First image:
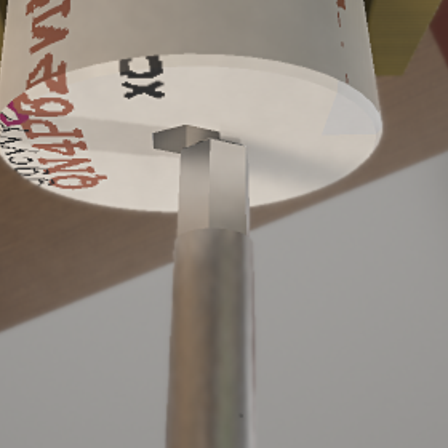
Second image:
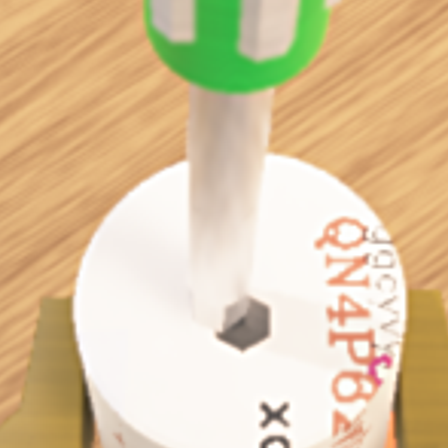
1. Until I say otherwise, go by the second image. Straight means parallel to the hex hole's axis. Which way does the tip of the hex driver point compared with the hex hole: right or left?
Left
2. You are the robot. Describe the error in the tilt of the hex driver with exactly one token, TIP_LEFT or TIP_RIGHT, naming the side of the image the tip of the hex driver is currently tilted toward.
TIP_LEFT
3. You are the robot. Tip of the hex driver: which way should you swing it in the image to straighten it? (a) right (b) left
a
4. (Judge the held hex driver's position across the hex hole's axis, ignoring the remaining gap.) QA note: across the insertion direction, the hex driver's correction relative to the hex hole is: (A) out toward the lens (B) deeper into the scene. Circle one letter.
A
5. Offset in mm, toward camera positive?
-2.3 mm
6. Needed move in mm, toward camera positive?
2.3 mm
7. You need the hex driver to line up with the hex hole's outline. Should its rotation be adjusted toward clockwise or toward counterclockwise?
It should be adjusted toward clockwise.
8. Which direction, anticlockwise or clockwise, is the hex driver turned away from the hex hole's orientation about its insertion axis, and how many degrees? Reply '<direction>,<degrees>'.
anticlockwise,9
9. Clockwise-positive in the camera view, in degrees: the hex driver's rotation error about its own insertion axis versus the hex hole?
-9°
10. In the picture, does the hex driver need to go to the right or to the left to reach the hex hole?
It needs to go to the right.
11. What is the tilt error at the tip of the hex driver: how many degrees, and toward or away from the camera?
7° away from the camera
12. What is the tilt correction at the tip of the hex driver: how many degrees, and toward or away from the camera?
7° toward the camera
